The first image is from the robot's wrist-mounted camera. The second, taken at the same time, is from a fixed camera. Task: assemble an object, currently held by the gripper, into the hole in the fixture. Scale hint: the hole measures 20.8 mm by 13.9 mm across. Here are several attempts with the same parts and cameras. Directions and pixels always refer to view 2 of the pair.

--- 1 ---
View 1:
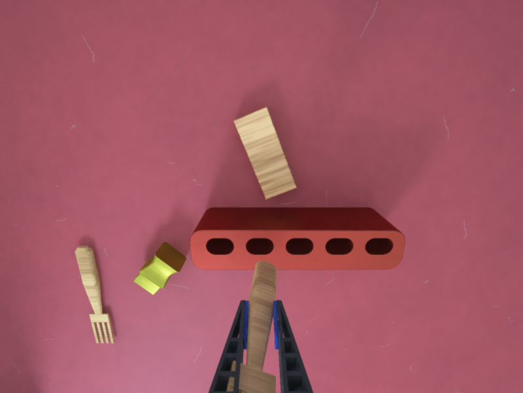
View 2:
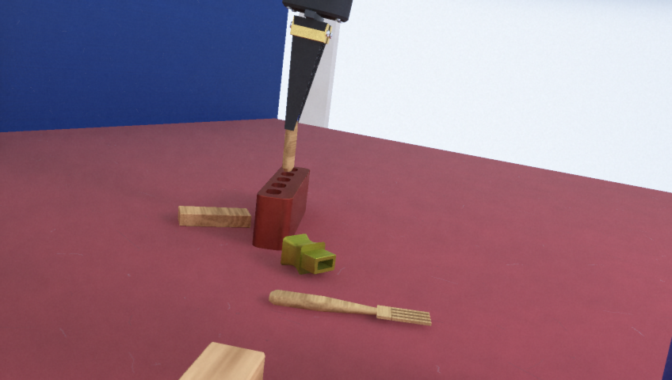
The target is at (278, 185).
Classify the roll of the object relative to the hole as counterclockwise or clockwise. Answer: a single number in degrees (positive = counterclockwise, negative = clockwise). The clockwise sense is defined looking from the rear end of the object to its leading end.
-21.2

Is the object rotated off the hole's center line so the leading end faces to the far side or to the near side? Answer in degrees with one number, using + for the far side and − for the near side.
4.8

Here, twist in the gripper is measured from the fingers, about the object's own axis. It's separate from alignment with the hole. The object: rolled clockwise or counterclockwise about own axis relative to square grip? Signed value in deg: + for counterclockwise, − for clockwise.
-21.2

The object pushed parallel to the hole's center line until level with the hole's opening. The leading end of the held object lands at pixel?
(286, 185)

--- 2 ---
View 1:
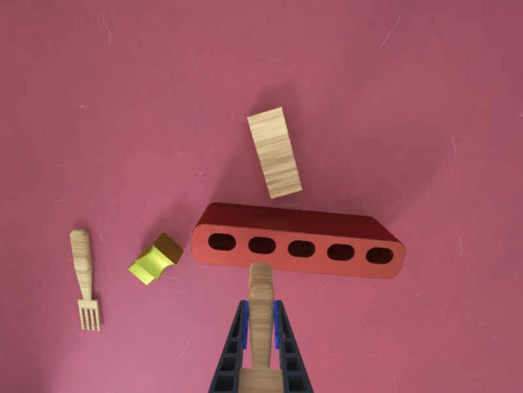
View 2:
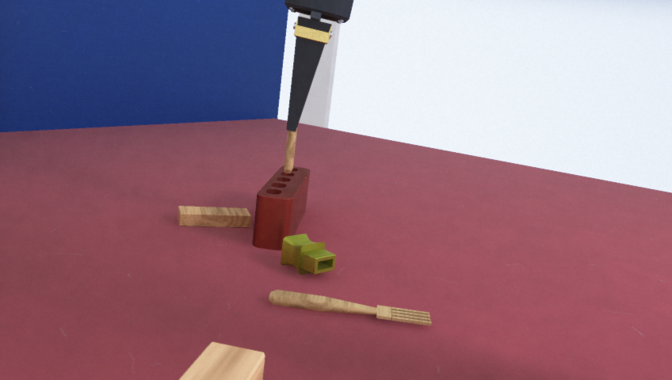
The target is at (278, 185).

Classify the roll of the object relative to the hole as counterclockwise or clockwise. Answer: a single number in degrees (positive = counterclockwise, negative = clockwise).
2.2

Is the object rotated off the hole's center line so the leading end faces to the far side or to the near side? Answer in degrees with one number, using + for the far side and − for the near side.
0.0

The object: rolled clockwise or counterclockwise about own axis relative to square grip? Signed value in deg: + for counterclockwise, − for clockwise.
-3.4

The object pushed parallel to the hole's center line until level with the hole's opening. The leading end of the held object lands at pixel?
(286, 186)

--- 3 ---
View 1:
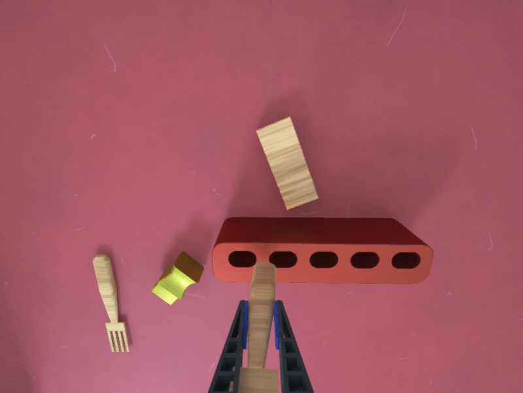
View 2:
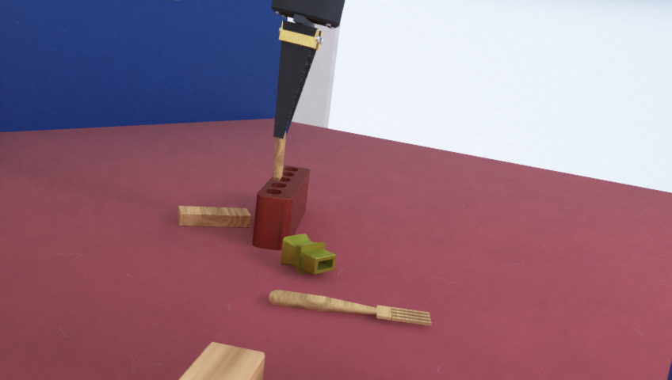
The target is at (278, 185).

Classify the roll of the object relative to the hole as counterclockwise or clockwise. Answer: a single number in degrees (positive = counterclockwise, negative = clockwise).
0.0

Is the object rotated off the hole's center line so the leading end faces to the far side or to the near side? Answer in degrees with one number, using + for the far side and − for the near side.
2.7

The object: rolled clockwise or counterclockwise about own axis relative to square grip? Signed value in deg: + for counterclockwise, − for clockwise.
0.0

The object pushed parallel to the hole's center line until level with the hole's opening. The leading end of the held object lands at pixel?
(276, 187)

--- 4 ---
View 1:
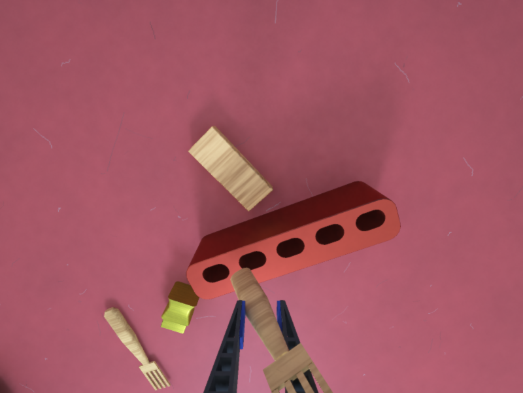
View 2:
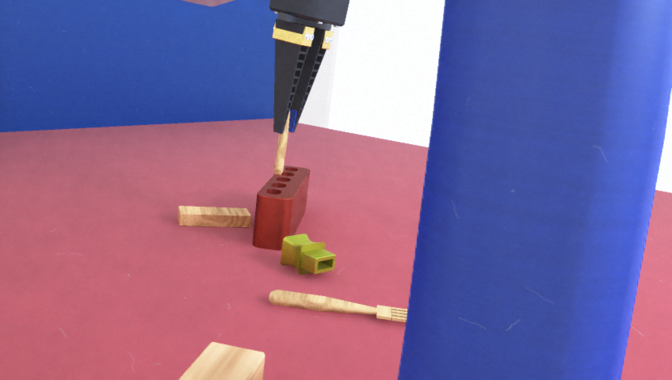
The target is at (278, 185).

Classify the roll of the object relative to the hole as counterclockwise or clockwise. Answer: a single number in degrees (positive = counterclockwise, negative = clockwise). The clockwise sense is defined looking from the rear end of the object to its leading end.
2.8

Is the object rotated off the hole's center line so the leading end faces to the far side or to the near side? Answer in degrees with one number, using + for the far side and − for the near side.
-19.5

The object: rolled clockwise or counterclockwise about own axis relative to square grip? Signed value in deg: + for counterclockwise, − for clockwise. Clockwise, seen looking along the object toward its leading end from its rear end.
25.2

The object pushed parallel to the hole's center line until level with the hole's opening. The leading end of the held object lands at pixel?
(276, 187)

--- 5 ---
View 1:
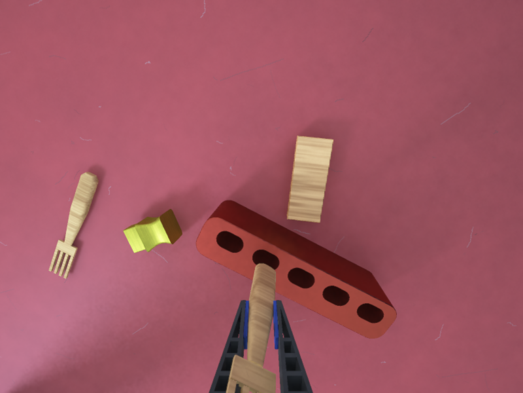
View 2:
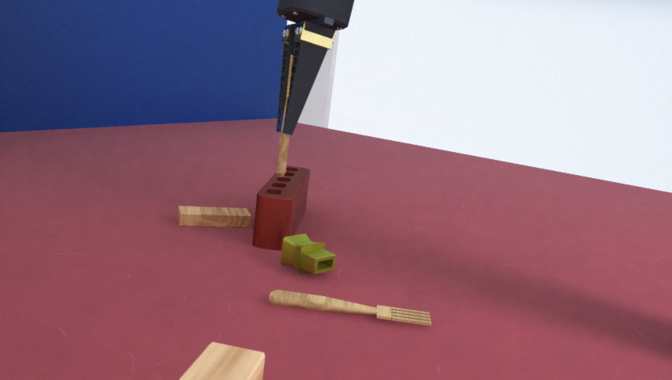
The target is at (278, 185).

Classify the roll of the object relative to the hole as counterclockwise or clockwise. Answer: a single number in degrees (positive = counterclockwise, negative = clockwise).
0.0

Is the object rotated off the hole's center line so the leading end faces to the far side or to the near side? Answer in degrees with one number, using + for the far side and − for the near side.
0.2

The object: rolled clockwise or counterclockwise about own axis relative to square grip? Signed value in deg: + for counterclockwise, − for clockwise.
-27.3

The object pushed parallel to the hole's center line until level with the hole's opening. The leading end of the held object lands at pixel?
(279, 185)
